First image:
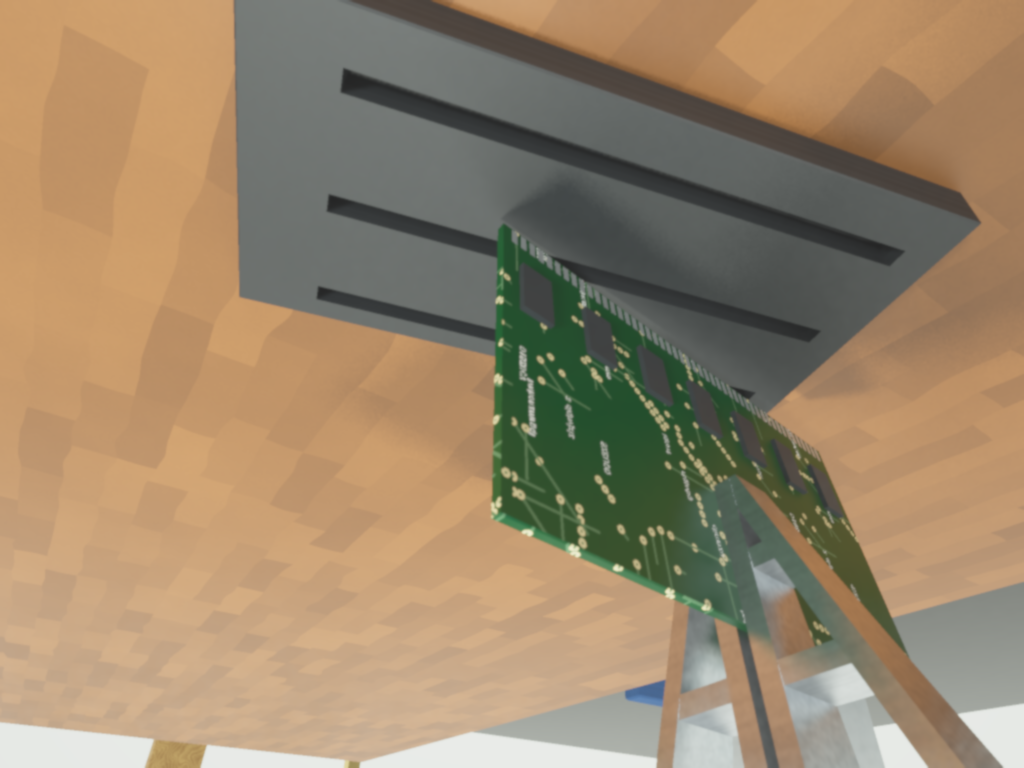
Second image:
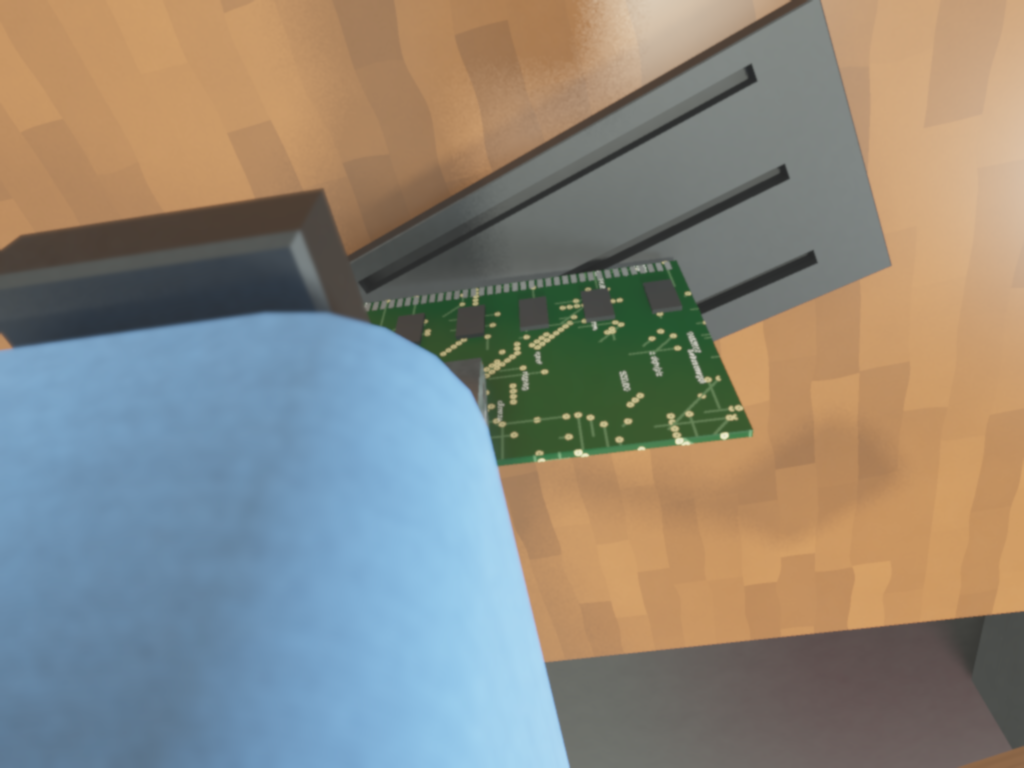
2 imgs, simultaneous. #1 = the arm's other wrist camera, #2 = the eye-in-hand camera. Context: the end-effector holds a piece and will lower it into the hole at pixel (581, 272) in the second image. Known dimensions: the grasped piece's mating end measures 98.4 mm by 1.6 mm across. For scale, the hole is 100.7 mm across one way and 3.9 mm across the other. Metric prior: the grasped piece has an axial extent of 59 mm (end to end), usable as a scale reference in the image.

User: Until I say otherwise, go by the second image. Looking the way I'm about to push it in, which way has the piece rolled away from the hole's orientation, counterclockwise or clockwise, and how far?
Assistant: Clockwise, 21°.
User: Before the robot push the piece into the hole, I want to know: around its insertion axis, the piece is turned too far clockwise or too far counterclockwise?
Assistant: Too far clockwise
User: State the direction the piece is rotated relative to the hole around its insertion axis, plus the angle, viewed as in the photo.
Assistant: clockwise, 21°
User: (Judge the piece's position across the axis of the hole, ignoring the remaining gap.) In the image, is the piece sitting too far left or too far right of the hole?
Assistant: Left
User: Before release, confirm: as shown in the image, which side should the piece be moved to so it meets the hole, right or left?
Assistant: Right
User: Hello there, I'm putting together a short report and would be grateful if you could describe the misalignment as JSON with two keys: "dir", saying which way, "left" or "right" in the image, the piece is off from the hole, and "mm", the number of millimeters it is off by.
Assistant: {"dir": "left", "mm": 26.3}
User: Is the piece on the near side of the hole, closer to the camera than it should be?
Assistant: No
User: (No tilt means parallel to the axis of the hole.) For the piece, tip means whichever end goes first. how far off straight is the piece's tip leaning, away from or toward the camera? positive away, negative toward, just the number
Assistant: -6°
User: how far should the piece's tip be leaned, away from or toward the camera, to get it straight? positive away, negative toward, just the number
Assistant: +6°
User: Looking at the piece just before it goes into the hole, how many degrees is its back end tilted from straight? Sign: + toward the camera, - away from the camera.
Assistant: -6°
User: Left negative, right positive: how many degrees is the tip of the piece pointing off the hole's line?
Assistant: -4°
